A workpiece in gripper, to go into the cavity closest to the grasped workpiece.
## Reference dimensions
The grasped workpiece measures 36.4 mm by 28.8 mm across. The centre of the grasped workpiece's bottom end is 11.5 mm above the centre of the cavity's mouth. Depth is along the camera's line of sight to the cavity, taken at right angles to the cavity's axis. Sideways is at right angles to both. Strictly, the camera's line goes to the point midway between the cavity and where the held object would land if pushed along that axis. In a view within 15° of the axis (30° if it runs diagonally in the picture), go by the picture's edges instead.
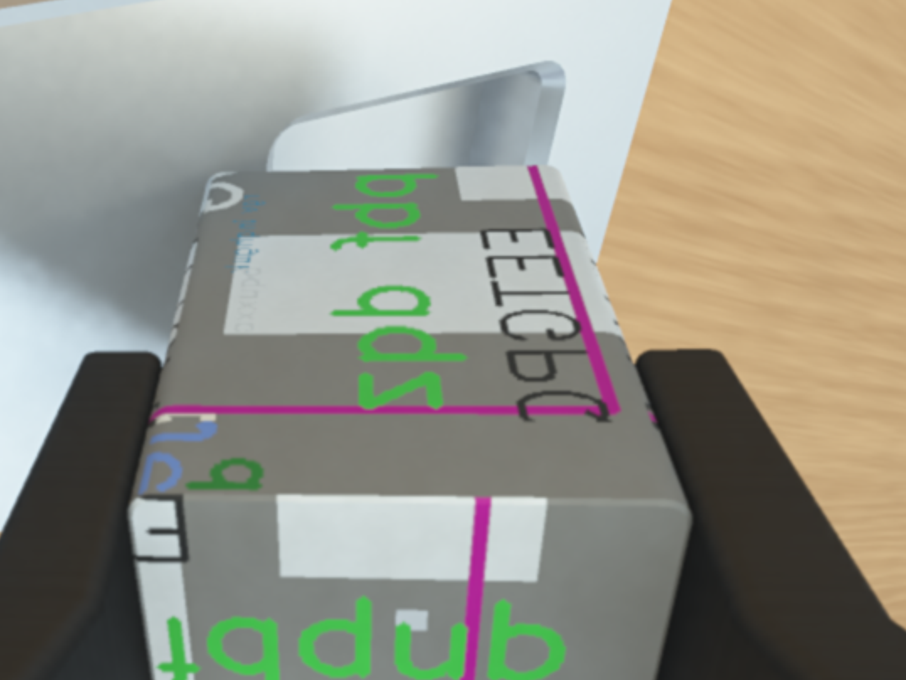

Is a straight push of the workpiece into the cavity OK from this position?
No. Swing the workpiece's tail end 19.5° up in the image and 29.0° away from the camera, pivoting on its leading end. Turn it 4.5° clockwise, as seen from its tail end. Shift the workpiece 8 mm up in the image and 10 mm away from the camera. Then push it straight in.
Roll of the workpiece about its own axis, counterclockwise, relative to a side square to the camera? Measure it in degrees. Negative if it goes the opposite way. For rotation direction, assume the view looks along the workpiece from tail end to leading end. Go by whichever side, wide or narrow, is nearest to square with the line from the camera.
-3.4
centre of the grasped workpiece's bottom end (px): (379, 289)
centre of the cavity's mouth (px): (410, 220)
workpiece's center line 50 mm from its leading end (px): (396, 628)
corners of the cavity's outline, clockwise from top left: (284, 136), (557, 73), (508, 285), (268, 362)
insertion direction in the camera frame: [-0.48, -0.56, 0.67]
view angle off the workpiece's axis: 29.8°
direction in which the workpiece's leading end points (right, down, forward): [0.10, -0.57, 0.82]
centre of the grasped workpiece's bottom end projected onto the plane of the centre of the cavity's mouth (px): (322, 239)
